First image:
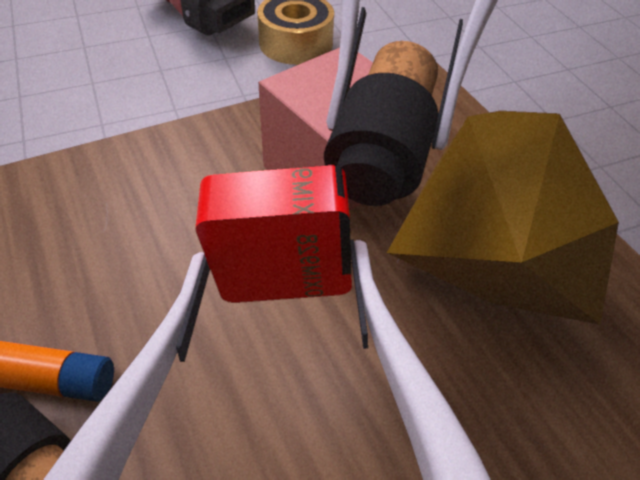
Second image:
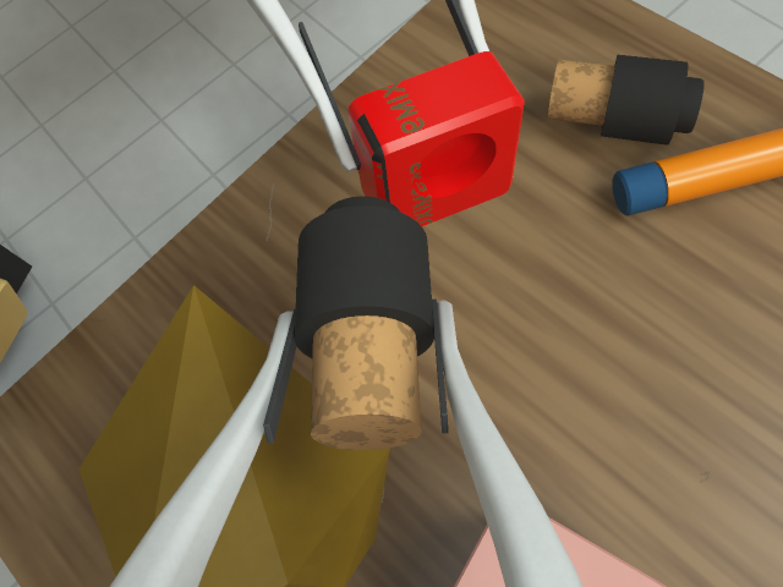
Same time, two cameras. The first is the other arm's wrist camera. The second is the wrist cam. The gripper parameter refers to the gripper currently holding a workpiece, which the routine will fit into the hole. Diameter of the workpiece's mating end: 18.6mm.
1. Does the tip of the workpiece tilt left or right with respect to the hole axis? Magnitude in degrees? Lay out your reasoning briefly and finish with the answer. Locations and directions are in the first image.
Tip at [365, 185]
30 mm back along its center line: [391, 109]
If it were straight, that would be at [356, 113]
The difference has a component of 34.6 px right
At about 3.33 px/mm, that's 34.6 / 3.33 = 10.4 mm
Its tail end leans asin(10.4 / 30) = 20° that way, so its tip points left
Answer: 20° left
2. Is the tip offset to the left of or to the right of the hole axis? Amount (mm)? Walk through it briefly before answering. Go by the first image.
Tip at [365, 185], hole at [275, 206]
Gap along the axis ≈ 4.7 mm
Pushed straight in, it lands at [367, 198]
Its miss has a component of 92.8 px right
Scale that way ≈ 3.76 px/mm
Offset = 92.8 / 3.76 = 24.7 mm
Answer: 24.7 mm right
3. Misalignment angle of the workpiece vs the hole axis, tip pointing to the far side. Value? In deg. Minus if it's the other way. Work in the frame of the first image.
4
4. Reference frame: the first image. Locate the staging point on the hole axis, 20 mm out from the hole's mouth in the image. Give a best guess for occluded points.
[275, 153]
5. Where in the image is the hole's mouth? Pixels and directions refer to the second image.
[454, 167]
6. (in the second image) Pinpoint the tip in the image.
[362, 220]
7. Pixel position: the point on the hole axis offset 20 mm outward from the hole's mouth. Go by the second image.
[493, 234]
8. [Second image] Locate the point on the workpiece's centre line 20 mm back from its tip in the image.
[364, 298]
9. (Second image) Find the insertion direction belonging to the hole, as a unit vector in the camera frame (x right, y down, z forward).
[-0.38, -0.82, 0.43]
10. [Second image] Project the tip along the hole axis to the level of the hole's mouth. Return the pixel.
[355, 204]
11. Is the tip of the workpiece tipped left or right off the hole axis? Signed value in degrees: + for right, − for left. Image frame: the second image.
19
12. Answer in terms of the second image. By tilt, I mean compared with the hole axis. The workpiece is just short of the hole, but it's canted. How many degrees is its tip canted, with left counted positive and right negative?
-19°
